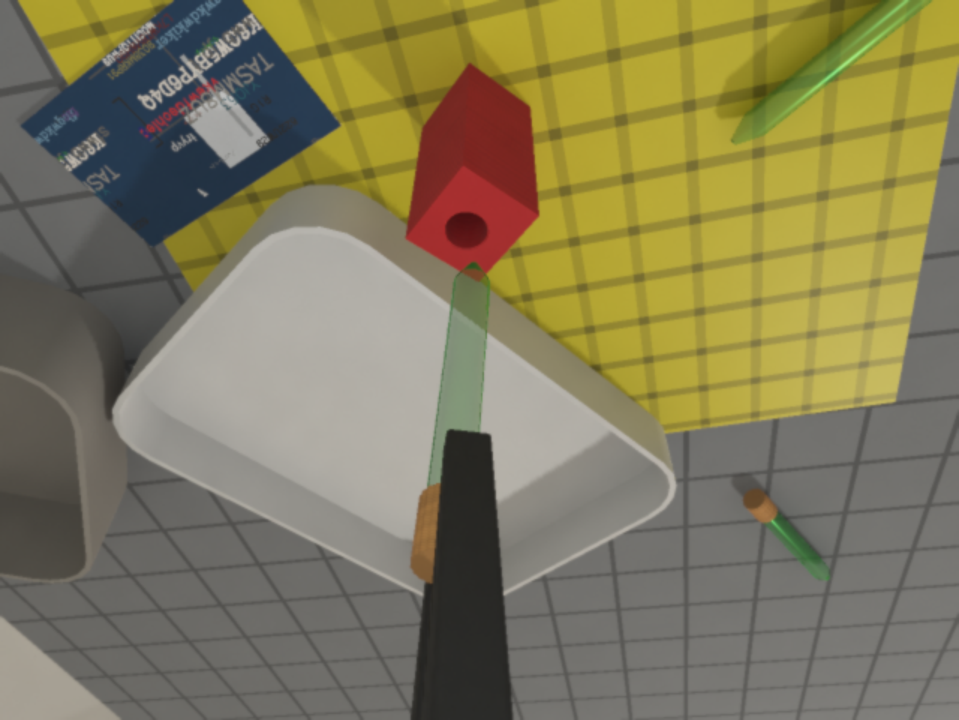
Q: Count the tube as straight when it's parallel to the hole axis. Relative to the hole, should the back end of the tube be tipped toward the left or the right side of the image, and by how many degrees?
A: Toward the right side, 2 degrees
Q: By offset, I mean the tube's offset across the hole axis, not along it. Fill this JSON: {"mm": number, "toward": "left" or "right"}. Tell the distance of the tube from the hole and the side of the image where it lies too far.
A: {"mm": 2.2, "toward": "right"}
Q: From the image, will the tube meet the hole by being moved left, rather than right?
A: Yes
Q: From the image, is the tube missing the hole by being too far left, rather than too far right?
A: No
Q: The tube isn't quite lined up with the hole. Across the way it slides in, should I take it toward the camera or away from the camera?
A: toward
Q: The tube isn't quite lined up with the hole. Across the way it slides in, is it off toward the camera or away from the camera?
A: away
